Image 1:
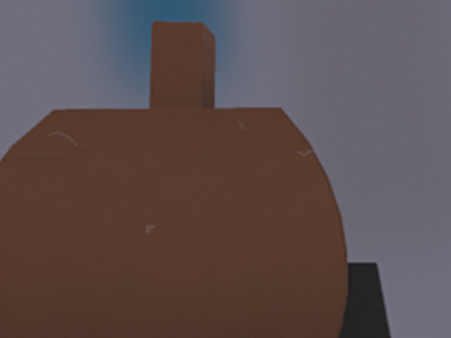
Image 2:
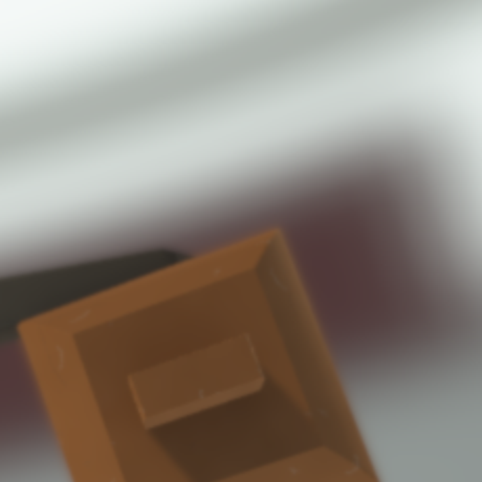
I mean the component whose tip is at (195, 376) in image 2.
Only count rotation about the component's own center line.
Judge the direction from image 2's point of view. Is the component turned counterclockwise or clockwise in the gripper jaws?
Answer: counterclockwise

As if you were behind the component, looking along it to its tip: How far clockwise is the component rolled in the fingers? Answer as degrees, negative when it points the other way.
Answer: 8
